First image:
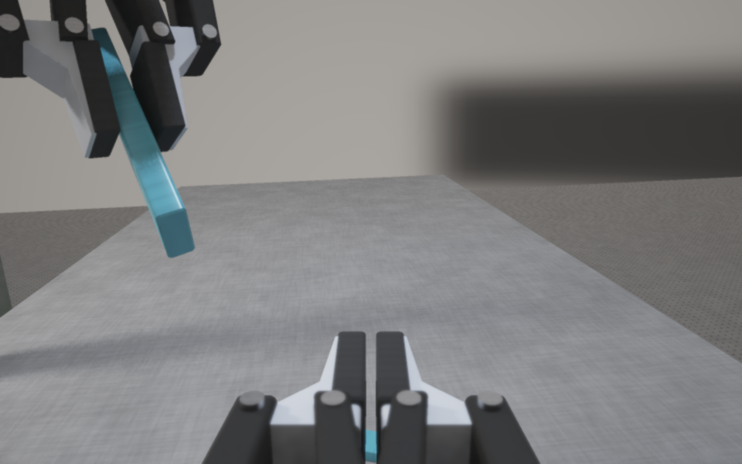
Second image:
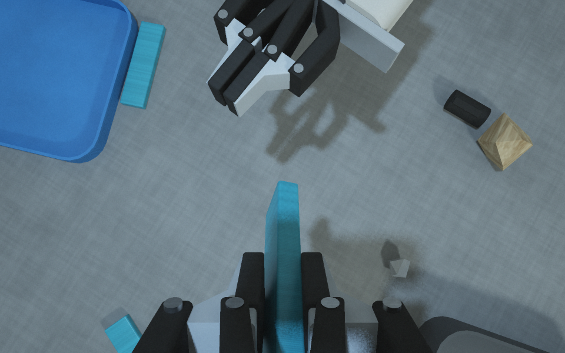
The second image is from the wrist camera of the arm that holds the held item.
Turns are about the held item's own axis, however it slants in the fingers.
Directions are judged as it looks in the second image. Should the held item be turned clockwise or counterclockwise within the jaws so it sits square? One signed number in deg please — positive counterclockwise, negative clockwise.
15
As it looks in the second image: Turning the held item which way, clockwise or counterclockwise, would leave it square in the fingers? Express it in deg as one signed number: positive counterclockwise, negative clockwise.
15
